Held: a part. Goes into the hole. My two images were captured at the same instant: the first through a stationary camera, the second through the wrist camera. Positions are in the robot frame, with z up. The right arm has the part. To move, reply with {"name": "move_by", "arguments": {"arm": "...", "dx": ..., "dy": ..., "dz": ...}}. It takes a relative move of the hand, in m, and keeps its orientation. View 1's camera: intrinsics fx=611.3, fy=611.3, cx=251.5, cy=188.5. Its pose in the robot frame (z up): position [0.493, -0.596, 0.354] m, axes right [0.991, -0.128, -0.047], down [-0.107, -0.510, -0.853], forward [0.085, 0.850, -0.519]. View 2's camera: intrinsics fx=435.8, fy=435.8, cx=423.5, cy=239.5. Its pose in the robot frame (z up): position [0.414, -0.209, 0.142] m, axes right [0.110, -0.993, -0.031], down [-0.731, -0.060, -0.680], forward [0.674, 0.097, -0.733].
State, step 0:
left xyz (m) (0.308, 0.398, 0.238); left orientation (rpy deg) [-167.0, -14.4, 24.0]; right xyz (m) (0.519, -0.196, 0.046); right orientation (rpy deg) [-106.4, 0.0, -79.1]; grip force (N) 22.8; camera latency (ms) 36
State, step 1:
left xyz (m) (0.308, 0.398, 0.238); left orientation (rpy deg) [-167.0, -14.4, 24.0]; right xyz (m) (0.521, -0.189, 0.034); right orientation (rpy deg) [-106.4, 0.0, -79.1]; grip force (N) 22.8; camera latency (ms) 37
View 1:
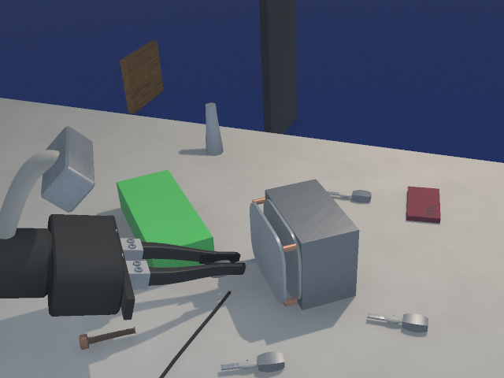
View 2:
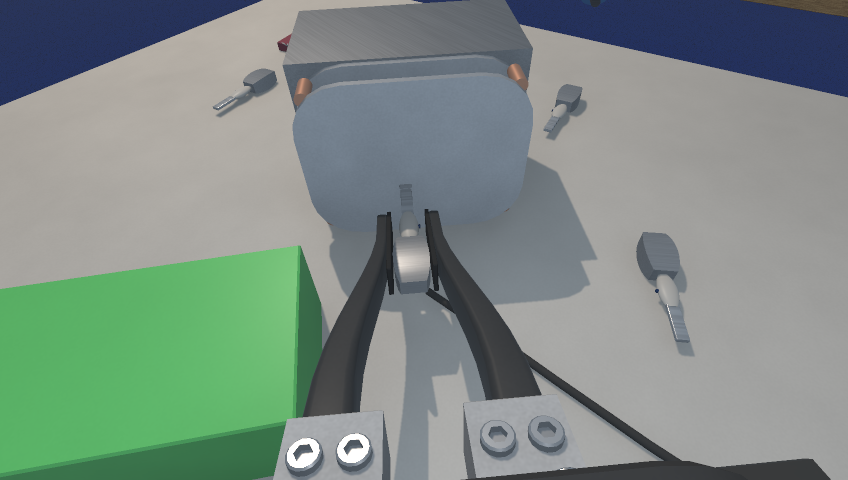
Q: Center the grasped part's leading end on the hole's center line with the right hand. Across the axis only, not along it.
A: {"name": "move_by", "arguments": {"arm": "right", "dx": 0.000, "dy": 0.000, "dz": 0.000}}
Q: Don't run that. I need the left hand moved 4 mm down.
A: {"name": "move_by", "arguments": {"arm": "left", "dx": 0.000, "dy": 0.000, "dz": -0.004}}
